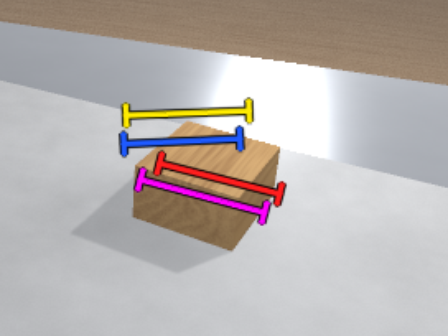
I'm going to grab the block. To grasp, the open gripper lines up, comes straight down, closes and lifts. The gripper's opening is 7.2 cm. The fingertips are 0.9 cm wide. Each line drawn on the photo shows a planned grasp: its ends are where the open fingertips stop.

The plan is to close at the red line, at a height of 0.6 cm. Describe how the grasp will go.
It's held firmly, and lifts cleanly.
